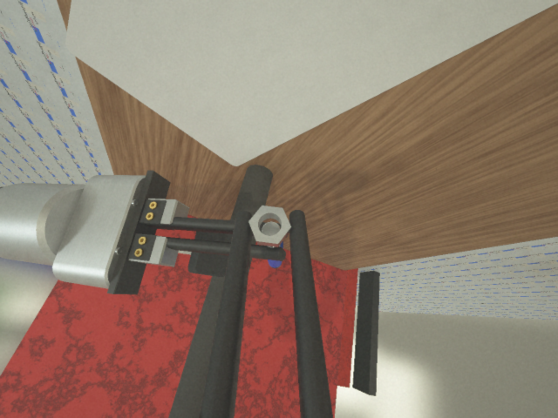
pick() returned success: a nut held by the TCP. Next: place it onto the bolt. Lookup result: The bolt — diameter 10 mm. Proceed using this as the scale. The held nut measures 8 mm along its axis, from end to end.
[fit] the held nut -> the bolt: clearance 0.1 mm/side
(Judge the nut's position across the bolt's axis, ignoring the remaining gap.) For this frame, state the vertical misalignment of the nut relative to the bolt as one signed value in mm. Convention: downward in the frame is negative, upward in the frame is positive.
-2 mm

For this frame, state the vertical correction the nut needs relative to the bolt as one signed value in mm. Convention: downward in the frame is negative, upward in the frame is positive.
+2 mm

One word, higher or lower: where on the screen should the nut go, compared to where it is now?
higher
